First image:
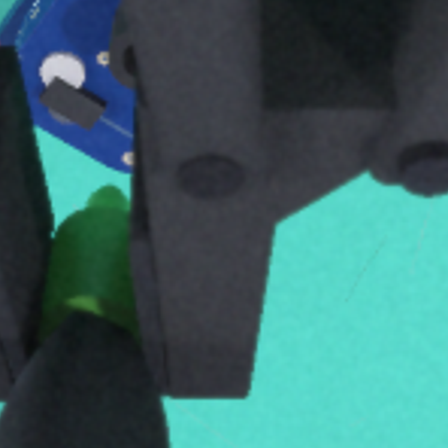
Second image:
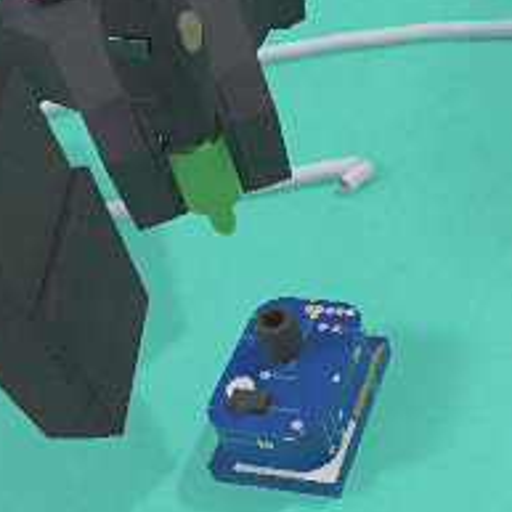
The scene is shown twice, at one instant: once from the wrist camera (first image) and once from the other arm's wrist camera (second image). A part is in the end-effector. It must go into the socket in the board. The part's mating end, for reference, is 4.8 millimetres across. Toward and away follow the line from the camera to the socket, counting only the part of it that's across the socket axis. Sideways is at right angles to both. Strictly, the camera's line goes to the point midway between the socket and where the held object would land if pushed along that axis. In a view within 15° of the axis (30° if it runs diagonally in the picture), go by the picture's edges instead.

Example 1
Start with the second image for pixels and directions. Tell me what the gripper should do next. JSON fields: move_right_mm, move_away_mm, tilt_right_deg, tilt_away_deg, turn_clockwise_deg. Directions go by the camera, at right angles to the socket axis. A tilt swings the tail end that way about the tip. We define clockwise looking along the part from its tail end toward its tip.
{"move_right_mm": 1.9, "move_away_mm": 1.1, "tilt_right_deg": -1, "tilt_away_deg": 1, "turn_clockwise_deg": 0}

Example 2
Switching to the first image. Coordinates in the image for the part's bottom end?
(109, 194)

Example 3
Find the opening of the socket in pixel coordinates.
(142, 60)

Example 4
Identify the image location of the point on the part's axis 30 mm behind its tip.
(86, 398)

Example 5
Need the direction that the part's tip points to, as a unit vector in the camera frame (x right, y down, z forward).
[-0.03, -0.63, 0.78]

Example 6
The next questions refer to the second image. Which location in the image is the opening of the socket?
(273, 318)

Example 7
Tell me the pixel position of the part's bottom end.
(227, 230)

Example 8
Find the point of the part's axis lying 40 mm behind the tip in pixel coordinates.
(156, 45)

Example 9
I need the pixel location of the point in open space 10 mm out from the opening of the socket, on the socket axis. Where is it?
(260, 285)

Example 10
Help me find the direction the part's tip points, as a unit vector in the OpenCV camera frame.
[0.09, 0.67, 0.74]

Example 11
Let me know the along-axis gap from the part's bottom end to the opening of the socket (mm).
26.9 mm

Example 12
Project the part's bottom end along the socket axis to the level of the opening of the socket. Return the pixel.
(265, 325)

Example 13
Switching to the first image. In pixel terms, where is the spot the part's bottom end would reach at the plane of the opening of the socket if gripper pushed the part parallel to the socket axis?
(127, 68)
